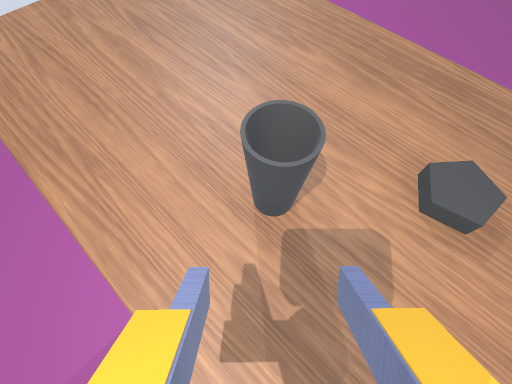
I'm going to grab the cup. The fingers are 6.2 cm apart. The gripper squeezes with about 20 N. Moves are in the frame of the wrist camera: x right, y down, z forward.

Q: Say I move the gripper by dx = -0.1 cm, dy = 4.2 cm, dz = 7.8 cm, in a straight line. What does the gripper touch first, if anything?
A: Nothing
